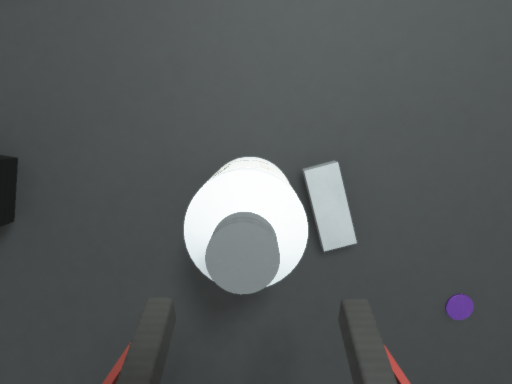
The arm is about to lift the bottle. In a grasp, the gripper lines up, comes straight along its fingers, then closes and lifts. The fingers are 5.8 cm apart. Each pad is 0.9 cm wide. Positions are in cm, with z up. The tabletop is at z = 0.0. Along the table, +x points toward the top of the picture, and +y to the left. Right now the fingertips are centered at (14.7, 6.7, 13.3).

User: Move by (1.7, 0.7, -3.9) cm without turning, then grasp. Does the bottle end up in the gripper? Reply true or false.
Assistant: true

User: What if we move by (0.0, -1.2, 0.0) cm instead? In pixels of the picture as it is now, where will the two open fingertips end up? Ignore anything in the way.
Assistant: (208, 308) and (372, 309)

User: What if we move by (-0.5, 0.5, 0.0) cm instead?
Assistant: (162, 322) and (325, 323)

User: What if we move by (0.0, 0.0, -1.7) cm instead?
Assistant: (184, 288) and (329, 289)

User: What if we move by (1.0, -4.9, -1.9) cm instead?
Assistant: (306, 262) and (451, 262)

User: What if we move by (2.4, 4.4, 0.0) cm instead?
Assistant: (43, 242) and (212, 243)

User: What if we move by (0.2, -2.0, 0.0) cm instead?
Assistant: (232, 304) and (397, 305)
